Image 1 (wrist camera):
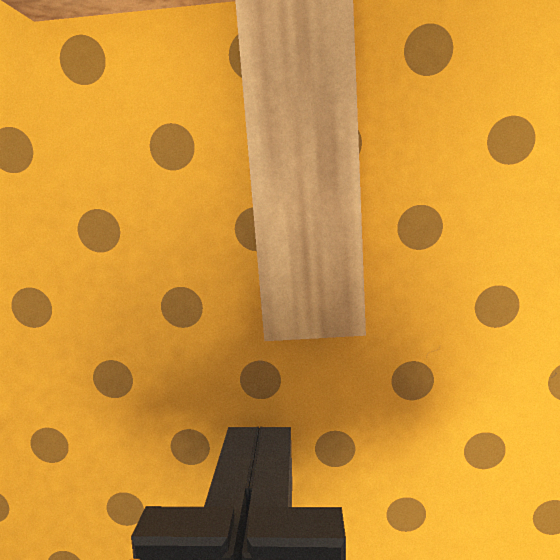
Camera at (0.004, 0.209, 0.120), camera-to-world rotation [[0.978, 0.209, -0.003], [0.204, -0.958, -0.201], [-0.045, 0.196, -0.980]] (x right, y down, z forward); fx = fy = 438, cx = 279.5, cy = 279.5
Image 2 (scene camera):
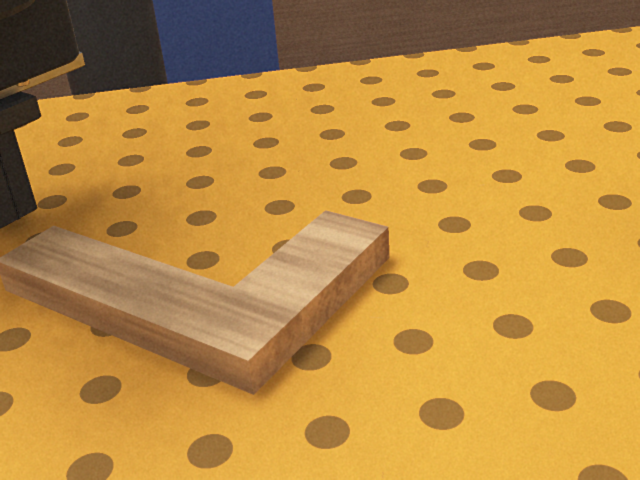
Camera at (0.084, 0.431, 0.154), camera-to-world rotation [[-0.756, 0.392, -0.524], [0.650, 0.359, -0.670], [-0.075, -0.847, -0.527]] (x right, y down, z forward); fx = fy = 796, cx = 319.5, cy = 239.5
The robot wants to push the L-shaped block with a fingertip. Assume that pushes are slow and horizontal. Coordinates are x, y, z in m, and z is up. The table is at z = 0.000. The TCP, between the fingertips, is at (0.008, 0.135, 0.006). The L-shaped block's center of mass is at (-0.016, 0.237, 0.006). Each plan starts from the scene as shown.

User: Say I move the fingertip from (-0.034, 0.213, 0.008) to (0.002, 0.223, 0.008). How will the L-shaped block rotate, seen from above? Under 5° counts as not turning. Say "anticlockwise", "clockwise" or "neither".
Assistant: anticlockwise

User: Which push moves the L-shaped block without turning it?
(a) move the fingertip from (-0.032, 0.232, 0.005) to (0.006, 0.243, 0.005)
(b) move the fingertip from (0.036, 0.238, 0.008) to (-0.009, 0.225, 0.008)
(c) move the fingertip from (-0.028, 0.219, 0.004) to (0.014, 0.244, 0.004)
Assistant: (a)

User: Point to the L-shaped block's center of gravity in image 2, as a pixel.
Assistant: (198, 290)

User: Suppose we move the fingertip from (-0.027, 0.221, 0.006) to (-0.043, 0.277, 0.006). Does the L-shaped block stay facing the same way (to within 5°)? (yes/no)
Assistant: no

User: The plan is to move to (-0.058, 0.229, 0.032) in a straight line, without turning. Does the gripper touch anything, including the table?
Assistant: No
